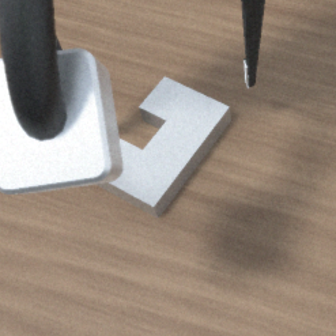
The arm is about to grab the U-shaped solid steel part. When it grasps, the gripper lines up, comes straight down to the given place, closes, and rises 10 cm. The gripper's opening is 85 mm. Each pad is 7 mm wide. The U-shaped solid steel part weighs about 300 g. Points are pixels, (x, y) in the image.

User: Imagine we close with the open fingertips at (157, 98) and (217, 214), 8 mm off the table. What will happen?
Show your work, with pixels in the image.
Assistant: Way in: a finger hits the U-shaped solid steel part at (150, 94).
Answer: A finger hits the U-shaped solid steel part on the way in.
